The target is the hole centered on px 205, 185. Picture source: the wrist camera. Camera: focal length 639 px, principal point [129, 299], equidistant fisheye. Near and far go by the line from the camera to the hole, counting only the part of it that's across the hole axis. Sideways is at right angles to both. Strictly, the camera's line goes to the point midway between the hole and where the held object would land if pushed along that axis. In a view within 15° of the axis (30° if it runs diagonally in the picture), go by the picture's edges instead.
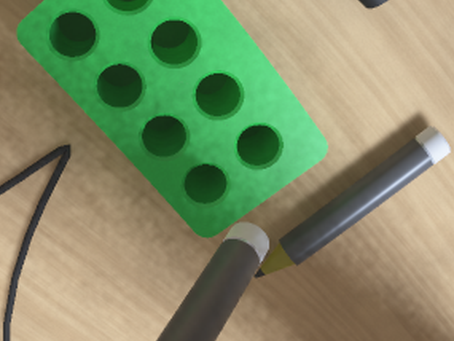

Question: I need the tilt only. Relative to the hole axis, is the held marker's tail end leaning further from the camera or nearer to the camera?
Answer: Further
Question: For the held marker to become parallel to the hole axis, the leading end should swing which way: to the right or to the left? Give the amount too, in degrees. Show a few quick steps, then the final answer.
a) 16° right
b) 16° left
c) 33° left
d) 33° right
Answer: Leading end at [250, 237]
30 mm back along its center line: [211, 300]
If it were straight, that would be at [268, 289]
The difference has a component of 58.5 px to the left
At about 3.62 px/mm, that's 58.5 / 3.62 = 16.2 mm
Its tail end leans asin(16.2 / 30) = 33° that way, so its leading end points to the right
Final answer: c
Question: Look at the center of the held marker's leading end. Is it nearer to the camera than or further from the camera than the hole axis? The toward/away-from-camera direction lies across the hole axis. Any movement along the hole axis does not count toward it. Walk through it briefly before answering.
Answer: Leading end at [250, 237], hole at [205, 185]
Gap along the axis ≈ 27.2 mm
Pushed straight in, it lands at [237, 201]
Its miss has a component of 25.2 px further from the camera
Scale that way ≈ 2.63 px/mm
Offset = 25.2 / 2.63 = 9.6 mm
Final answer: Further
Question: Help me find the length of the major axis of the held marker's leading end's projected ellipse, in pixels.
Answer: 36
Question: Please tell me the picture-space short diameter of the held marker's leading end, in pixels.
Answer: 26
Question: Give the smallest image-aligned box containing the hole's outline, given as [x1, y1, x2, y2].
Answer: [184, 165, 227, 204]
